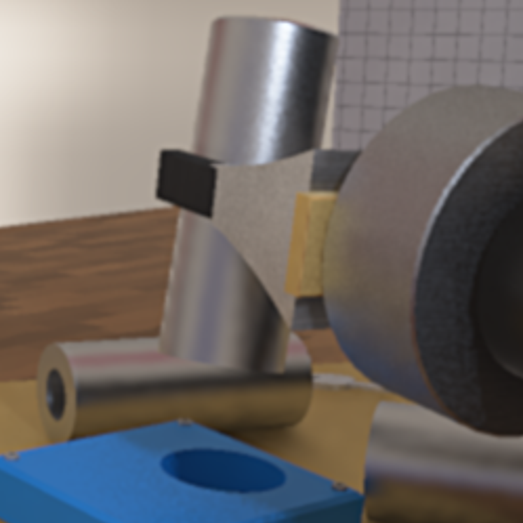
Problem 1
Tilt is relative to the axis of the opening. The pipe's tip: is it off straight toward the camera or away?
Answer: Toward, by 11.9°.
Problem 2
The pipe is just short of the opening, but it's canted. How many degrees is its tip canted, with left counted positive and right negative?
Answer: +2.6°
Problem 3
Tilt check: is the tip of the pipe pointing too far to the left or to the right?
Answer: left
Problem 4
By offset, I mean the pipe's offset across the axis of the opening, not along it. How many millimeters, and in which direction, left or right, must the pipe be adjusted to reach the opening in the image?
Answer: 5 mm, right
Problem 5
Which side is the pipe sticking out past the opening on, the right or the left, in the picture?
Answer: left
